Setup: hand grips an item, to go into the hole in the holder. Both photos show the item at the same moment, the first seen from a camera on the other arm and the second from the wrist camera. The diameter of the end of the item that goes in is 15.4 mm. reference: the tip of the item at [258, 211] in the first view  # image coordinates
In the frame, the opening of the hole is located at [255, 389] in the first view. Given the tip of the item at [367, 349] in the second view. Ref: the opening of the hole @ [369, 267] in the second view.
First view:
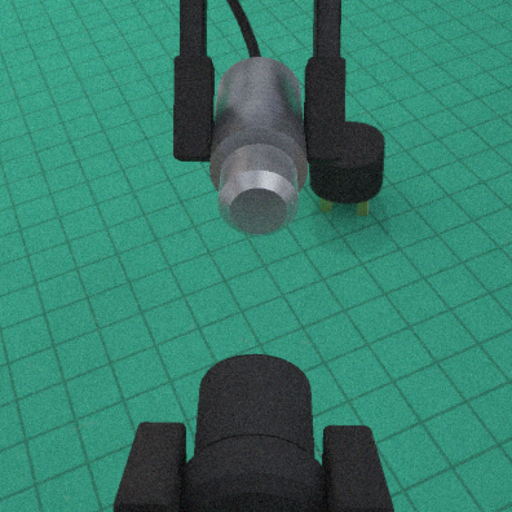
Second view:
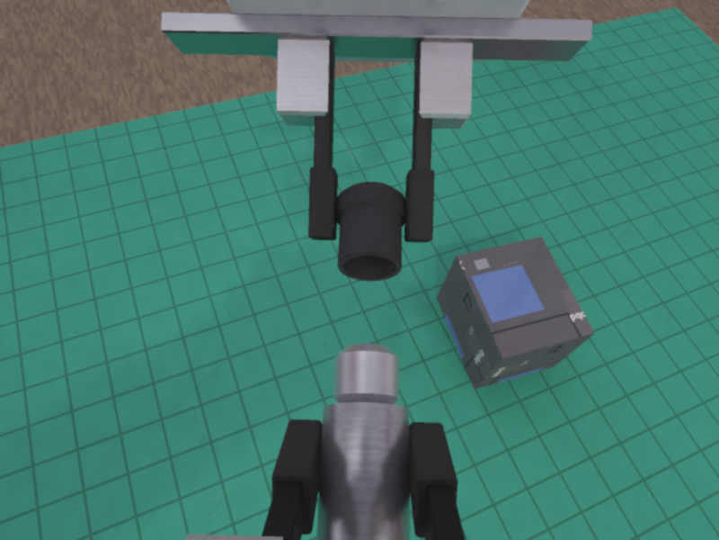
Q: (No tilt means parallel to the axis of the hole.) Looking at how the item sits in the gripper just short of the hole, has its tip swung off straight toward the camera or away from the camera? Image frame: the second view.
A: Its tip has swung 3° toward the camera.
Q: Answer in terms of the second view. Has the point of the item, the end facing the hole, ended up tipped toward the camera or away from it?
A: Toward the camera
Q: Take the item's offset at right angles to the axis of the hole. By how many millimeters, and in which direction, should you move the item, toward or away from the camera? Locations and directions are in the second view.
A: 15.1 mm away from the camera
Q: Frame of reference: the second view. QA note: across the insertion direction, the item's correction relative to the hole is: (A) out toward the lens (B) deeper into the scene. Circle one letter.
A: B
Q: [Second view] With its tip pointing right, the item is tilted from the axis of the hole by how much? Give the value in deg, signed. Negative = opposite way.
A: 0
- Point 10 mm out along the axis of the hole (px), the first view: [255, 344]
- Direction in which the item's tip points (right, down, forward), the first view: [-0.01, 0.59, -0.80]
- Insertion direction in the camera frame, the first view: [-0.02, 0.63, -0.77]
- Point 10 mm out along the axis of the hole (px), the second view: [368, 299]
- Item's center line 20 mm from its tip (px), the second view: [365, 436]
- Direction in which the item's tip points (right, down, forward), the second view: [0.02, -0.92, 0.38]
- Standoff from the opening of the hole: 29.2 mm
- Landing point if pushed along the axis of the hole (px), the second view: [369, 243]
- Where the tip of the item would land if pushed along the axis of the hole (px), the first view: [256, 329]
